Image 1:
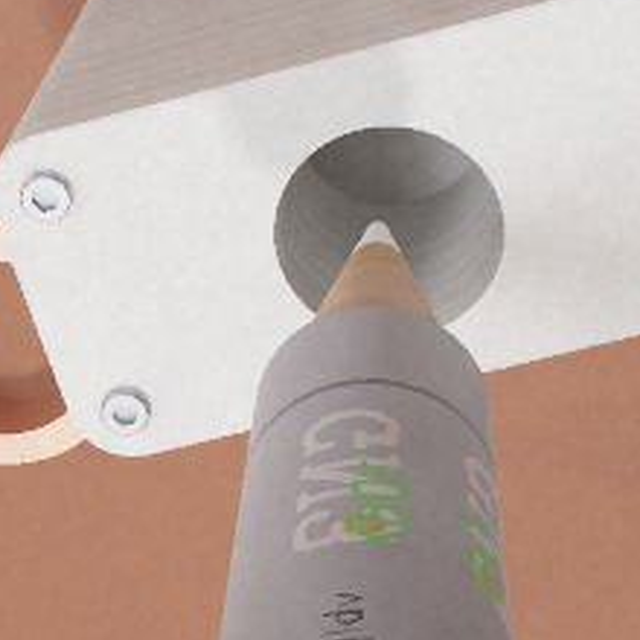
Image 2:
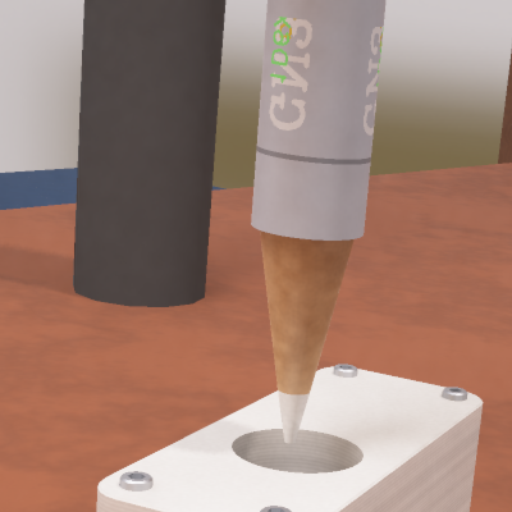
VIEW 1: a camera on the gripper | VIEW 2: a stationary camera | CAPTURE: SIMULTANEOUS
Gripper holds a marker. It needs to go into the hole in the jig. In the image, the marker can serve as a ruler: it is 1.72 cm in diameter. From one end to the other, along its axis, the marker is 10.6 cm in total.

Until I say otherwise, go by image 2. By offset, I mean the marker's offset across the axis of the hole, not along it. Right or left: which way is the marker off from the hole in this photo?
It's off to the left.
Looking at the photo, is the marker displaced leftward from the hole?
Yes
